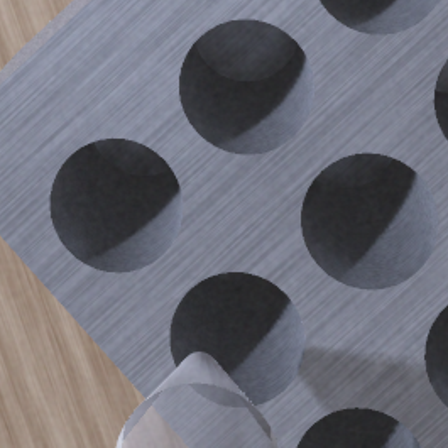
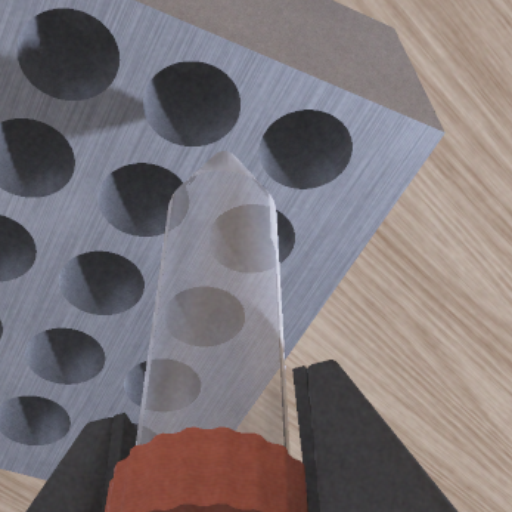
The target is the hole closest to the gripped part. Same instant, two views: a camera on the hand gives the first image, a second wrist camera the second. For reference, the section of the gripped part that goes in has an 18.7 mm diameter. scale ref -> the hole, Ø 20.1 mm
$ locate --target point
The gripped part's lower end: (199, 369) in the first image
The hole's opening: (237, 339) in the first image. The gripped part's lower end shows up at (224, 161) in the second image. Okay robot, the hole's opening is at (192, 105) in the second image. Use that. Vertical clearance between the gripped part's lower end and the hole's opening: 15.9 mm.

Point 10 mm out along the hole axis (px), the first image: (236, 383)
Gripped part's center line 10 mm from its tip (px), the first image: (198, 423)
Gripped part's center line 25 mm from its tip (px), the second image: (220, 246)
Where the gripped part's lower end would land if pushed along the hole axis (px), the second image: (223, 119)
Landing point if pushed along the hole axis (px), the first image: (205, 301)

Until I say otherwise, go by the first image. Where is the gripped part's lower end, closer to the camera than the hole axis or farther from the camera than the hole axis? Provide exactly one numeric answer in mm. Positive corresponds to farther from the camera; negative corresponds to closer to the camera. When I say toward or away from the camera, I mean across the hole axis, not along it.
-5.3

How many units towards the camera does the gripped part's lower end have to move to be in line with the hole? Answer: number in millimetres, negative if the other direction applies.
-5.3

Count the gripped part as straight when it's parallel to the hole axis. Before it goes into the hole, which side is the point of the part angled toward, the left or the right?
It's angled toward the left.

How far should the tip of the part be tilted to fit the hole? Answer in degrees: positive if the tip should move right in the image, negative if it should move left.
+2°

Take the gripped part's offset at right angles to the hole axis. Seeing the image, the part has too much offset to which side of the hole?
The left

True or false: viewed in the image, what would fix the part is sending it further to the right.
True
